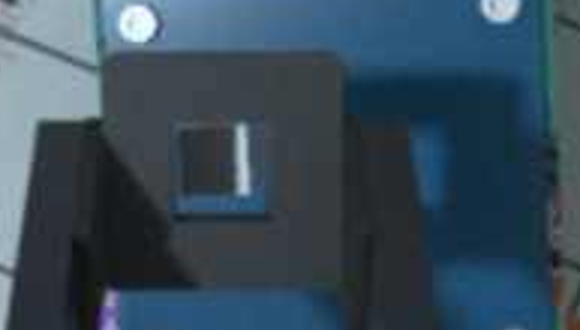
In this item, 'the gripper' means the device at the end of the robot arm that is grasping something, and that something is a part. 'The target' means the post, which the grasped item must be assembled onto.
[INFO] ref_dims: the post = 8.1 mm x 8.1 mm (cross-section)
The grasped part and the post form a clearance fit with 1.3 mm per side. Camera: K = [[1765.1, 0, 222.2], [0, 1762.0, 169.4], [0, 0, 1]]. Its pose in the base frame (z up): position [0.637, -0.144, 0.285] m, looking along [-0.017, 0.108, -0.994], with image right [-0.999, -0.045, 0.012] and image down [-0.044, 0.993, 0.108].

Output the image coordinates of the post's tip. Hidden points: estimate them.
(212, 160)
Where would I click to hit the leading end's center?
(222, 166)
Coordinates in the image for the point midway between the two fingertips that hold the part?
(222, 174)
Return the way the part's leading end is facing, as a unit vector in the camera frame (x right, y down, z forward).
[0.00, -0.08, 1.00]
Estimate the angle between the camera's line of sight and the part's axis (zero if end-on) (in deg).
4.7
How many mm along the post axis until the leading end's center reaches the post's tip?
Can't tell exactly when looking along the axis: probably 0 to 12 mm. A side view would settle it.
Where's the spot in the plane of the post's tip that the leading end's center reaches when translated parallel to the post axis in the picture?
(231, 159)
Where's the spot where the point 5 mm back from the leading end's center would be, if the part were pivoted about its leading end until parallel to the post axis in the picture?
(215, 171)
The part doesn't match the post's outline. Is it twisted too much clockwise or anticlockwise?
clockwise
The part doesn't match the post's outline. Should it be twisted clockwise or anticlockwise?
anticlockwise
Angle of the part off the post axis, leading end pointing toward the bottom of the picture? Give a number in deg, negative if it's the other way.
2.0
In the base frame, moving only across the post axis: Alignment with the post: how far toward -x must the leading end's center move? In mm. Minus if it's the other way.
-2
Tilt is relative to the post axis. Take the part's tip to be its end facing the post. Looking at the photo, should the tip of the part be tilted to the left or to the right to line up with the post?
To the right.
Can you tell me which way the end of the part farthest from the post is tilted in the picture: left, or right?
Right
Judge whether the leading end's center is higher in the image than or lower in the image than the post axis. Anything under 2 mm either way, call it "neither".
neither
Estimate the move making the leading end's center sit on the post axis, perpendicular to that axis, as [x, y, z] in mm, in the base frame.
[2.2, 0.2, -0.4]
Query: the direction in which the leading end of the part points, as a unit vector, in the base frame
[-0.01, 0.02, -1.00]
